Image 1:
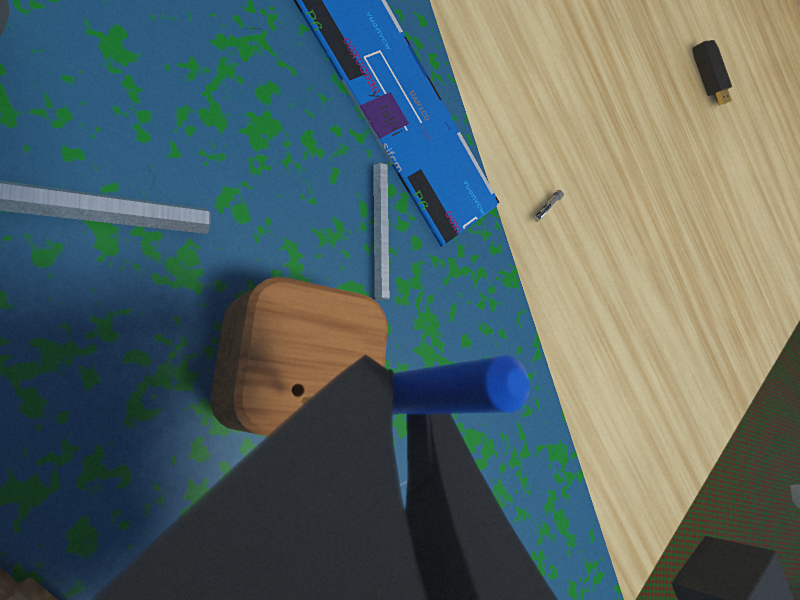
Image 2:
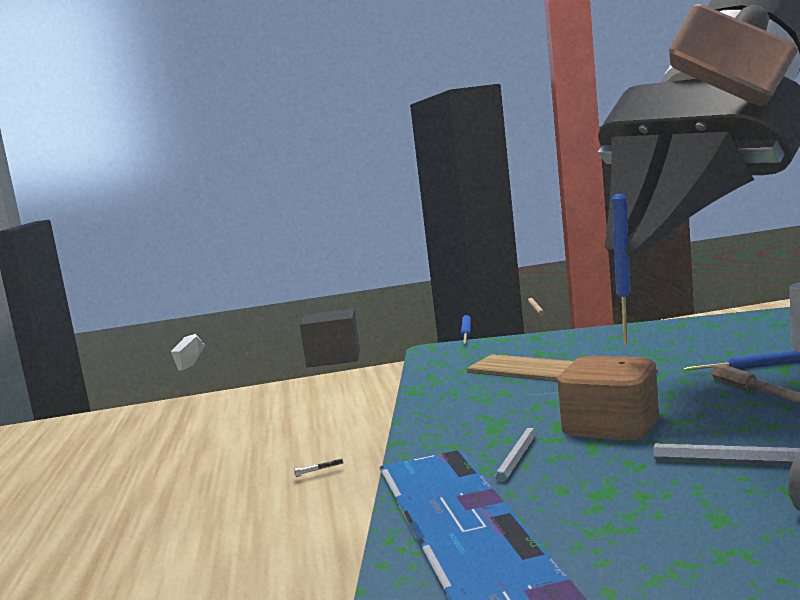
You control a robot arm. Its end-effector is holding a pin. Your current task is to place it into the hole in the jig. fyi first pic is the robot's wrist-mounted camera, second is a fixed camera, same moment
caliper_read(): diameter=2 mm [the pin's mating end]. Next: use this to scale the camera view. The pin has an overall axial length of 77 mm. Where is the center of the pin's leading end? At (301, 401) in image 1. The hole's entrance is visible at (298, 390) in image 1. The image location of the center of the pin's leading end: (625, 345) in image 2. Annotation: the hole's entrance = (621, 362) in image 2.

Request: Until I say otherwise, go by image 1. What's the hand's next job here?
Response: Shift the pin 2.9 mm toward the top of the picture and 2.1 mm to the far side. Then guide it straight in.
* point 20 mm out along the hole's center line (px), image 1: (329, 388)
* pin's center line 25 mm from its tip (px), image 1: (342, 397)
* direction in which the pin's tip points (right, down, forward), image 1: [-0.50, 0.20, 0.84]
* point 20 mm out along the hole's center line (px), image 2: (619, 324)
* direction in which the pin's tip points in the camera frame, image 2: [0.11, 0.97, 0.23]
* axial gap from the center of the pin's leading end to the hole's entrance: 8.1 mm
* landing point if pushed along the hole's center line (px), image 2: (626, 361)
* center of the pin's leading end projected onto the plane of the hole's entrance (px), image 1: (290, 401)
